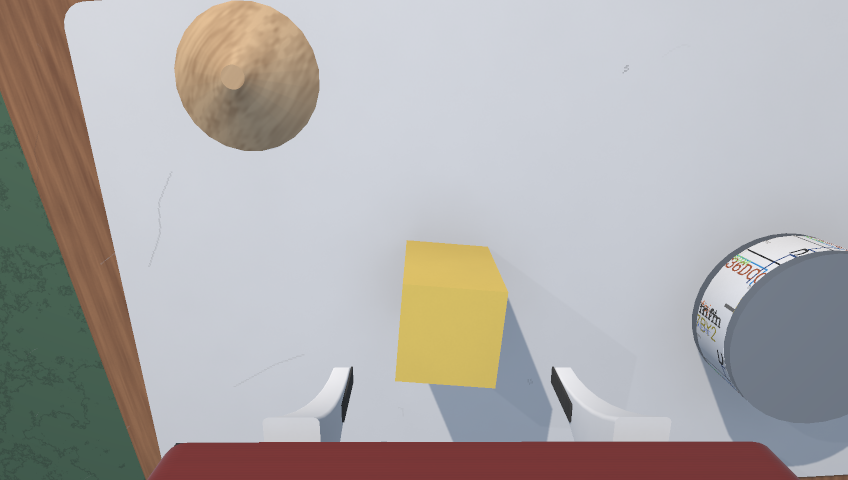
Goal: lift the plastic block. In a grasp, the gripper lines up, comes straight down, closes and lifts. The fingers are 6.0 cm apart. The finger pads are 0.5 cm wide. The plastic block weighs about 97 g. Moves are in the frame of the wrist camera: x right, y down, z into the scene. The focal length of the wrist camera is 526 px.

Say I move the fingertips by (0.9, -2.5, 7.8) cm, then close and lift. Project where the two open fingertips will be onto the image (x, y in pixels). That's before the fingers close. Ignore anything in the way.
(396, 274) and (529, 274)

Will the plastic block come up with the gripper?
Yes.
